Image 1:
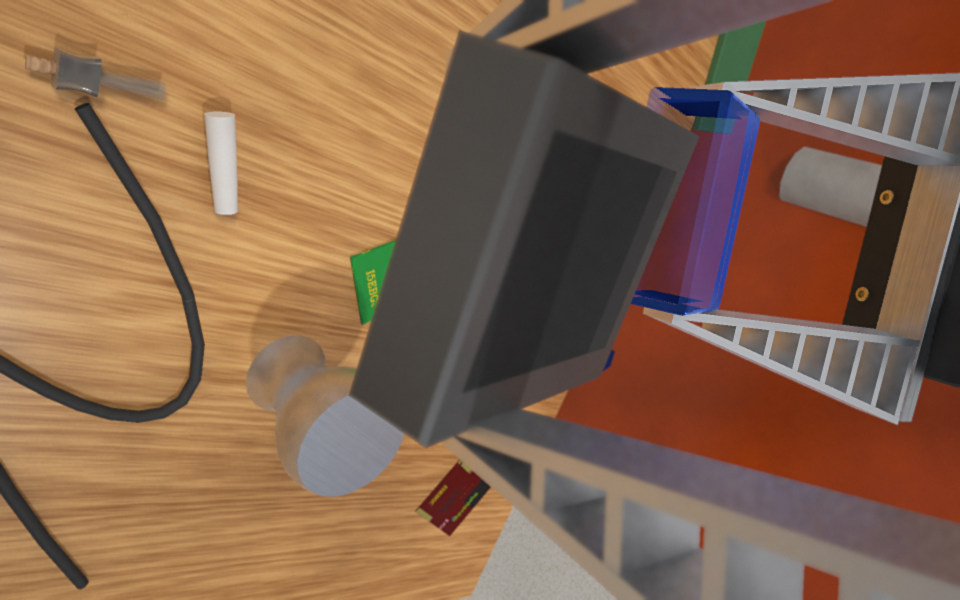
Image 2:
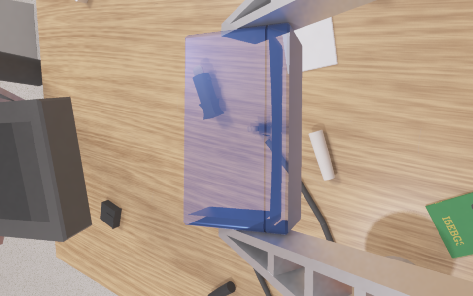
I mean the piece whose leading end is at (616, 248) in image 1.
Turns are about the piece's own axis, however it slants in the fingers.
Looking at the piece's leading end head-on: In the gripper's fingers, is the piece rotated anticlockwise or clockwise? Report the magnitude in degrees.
Anticlockwise, 21.6°
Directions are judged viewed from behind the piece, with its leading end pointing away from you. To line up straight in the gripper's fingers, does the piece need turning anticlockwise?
Yes
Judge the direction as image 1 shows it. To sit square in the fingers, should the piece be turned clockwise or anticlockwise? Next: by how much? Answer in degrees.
Anticlockwise, 21.6°
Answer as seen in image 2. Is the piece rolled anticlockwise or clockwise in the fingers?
Anticlockwise
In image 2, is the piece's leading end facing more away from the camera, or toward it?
Toward
